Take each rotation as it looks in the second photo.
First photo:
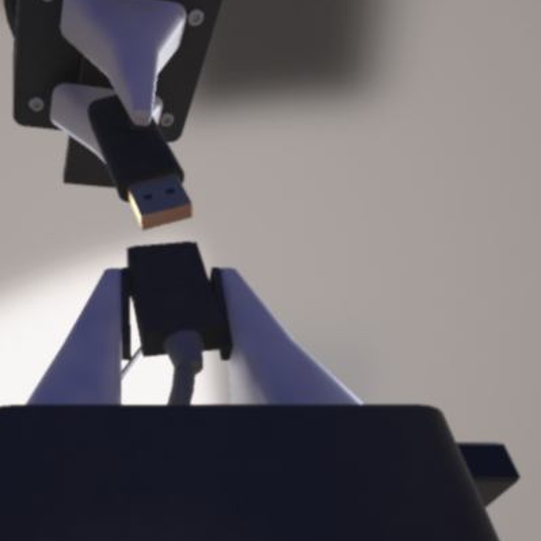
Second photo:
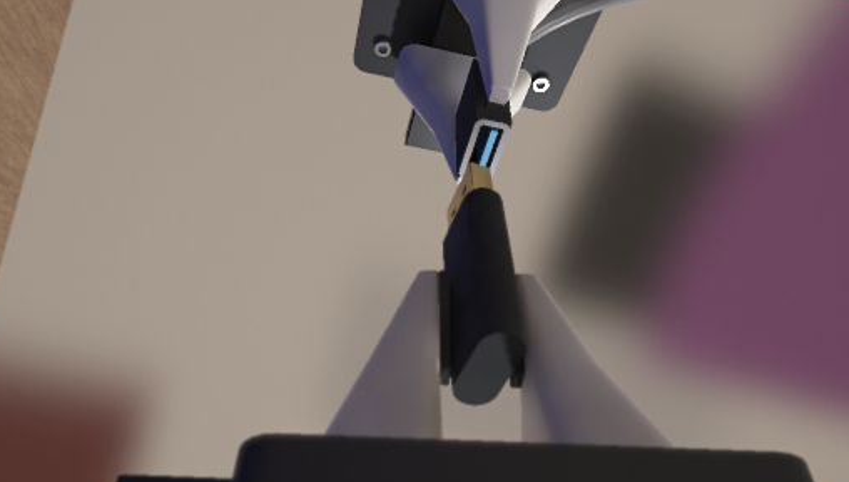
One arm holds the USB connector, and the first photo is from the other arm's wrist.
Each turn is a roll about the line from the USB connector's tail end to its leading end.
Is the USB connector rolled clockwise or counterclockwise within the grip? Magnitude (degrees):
Clockwise, 19 deg

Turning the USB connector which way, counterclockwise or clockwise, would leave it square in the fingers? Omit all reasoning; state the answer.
Counterclockwise
